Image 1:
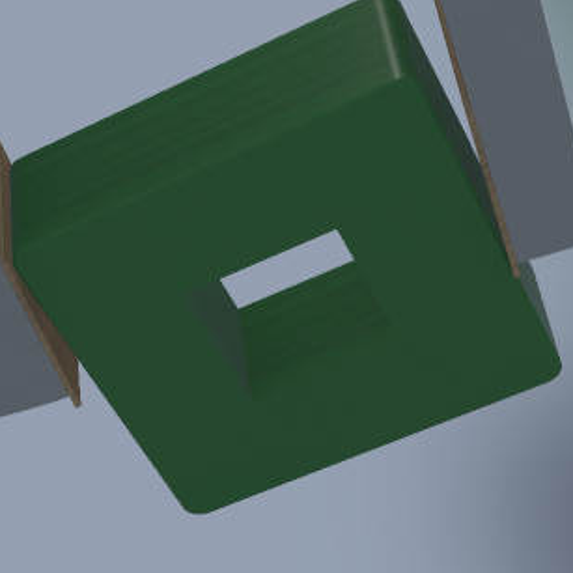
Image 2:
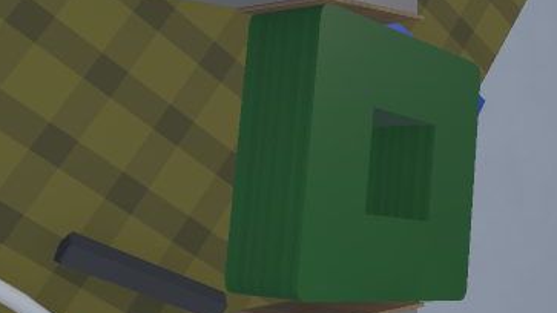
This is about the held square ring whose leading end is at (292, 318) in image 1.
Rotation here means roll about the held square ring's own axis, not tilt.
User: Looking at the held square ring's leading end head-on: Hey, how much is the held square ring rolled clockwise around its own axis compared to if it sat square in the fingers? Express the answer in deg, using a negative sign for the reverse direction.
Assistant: -7.5
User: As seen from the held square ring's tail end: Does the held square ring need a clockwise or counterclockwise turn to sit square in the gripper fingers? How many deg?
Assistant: Counterclockwise, 7.5°
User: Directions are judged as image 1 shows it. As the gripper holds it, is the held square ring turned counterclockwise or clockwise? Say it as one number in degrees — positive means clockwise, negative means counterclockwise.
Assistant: -7.5
